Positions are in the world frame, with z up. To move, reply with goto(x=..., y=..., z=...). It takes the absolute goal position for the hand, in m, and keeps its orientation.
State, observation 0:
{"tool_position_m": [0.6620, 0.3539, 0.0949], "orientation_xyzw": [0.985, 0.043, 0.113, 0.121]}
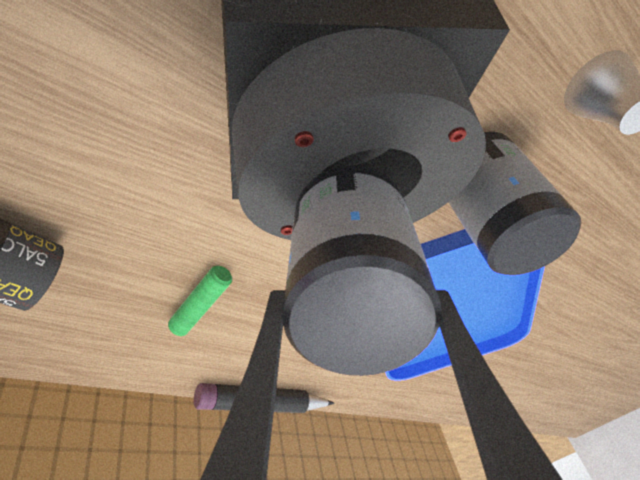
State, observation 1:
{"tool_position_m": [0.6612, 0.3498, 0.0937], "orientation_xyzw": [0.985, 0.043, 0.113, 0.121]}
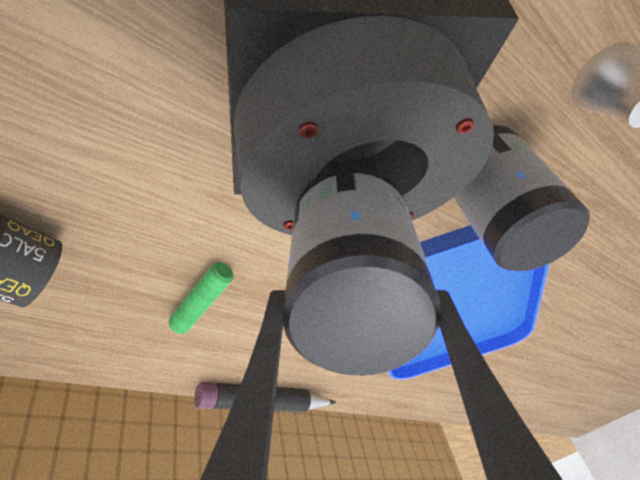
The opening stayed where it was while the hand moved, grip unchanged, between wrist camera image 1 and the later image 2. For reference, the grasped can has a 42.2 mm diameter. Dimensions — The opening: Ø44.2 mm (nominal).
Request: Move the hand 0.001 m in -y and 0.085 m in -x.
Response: goto(x=0.5762, y=0.3488, z=0.0937)
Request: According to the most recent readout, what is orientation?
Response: [0.985, 0.043, 0.113, 0.121]
